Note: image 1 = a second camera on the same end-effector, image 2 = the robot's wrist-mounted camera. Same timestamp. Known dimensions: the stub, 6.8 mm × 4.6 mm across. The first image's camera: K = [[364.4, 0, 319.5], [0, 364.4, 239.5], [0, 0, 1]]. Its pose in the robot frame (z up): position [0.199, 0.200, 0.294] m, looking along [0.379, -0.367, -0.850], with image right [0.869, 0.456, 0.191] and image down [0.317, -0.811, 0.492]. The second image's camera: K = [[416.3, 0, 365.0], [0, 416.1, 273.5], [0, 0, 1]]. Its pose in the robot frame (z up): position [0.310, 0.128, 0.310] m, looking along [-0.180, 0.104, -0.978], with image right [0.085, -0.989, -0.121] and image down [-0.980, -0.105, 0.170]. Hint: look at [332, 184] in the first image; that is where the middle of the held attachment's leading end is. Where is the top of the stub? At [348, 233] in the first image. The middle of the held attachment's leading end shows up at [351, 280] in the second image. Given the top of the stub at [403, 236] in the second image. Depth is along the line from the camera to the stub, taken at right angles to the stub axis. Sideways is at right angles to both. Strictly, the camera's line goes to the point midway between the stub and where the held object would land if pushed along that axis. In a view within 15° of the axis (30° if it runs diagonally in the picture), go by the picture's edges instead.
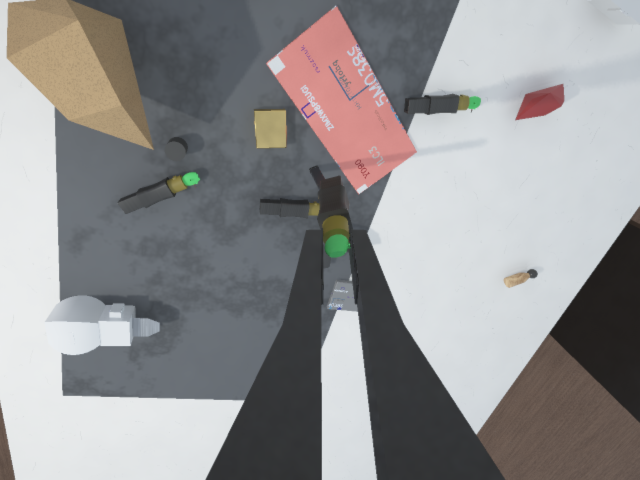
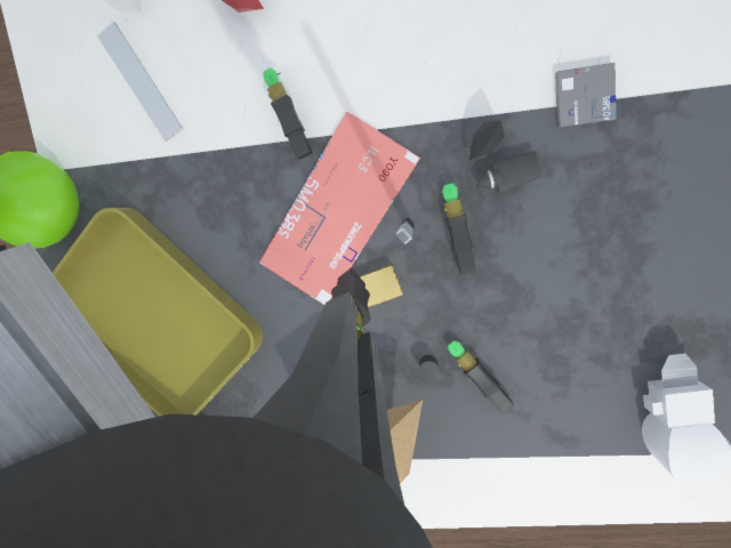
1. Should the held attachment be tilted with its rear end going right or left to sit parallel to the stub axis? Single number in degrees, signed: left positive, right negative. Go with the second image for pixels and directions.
7

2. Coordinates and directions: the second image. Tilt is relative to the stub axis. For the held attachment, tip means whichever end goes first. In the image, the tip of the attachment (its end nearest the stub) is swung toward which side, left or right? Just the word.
left
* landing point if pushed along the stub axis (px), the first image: [332, 184]

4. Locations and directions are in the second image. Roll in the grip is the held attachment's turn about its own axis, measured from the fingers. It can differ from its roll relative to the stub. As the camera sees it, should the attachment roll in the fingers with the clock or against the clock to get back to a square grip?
with the clock
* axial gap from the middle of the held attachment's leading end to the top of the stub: 1 mm
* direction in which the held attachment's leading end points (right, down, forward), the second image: [0.00, -0.32, 0.95]

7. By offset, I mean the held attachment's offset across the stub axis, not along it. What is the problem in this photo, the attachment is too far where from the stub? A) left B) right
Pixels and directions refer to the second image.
A

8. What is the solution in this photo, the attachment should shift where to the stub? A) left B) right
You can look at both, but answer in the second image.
B

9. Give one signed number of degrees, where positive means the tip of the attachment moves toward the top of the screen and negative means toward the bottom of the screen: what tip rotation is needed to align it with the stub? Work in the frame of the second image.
-9
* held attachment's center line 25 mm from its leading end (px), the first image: [334, 206]

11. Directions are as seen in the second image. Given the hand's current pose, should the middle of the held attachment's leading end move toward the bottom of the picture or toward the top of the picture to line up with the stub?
up

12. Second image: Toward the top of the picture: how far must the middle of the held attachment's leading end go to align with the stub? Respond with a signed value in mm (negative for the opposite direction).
22
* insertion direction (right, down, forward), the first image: [-0.19, -0.49, 0.85]
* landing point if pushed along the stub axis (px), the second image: [352, 280]
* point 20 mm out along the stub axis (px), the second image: [402, 240]
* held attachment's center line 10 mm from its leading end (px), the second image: [351, 288]

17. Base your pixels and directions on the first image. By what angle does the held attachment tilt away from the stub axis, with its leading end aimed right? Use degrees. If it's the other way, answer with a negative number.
11
